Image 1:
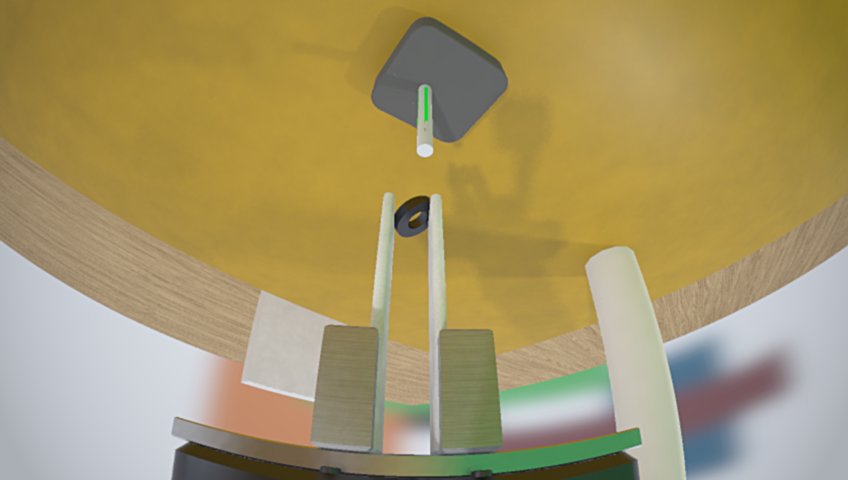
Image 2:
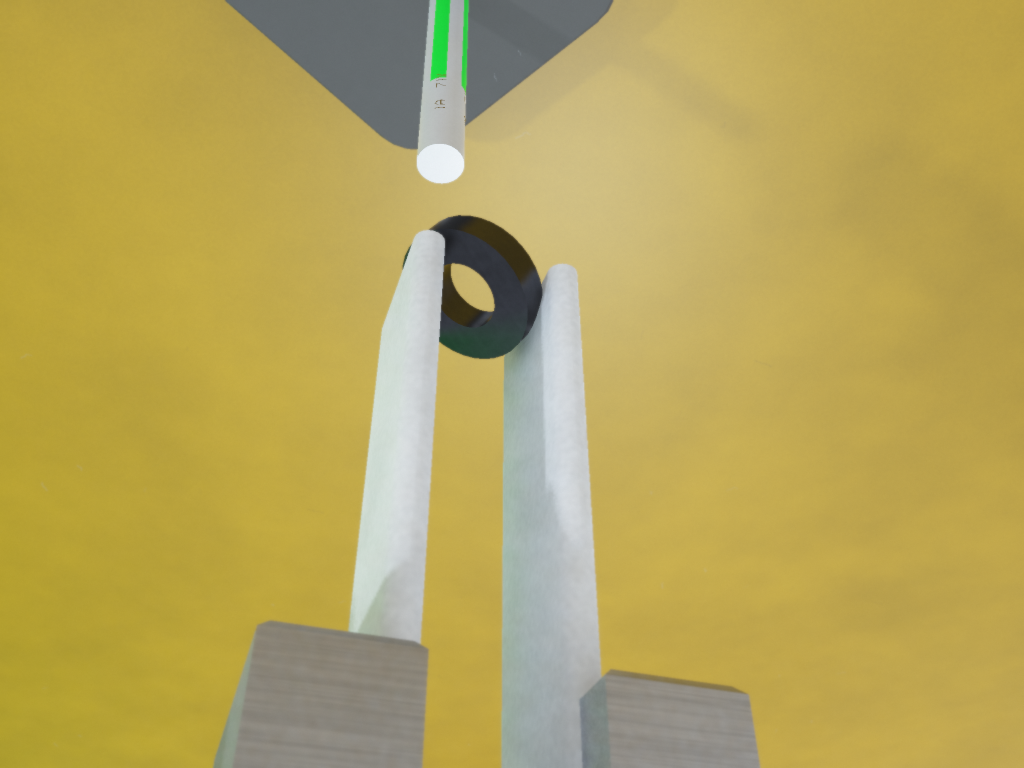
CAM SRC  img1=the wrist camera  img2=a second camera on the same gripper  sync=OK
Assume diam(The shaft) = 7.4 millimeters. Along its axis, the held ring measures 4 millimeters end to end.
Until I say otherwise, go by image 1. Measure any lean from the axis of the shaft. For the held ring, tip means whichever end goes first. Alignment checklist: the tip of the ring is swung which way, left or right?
left
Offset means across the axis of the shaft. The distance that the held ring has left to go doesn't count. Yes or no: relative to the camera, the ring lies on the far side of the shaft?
Yes
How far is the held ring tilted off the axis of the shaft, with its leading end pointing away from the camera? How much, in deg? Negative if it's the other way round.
-1
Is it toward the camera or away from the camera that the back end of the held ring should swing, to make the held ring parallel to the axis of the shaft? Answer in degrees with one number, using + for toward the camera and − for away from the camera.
+1
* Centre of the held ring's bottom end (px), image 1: [412, 212]
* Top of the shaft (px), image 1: [425, 150]
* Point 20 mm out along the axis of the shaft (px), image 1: [425, 180]
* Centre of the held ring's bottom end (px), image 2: [480, 280]
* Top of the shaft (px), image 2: [440, 163]
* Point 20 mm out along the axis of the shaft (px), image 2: [435, 247]
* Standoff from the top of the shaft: 32.2 mm
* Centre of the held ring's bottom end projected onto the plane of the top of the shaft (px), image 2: [481, 138]
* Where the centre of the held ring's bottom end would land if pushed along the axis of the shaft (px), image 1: [414, 161]
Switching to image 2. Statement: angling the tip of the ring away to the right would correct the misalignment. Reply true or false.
false
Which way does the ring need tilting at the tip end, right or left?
Left
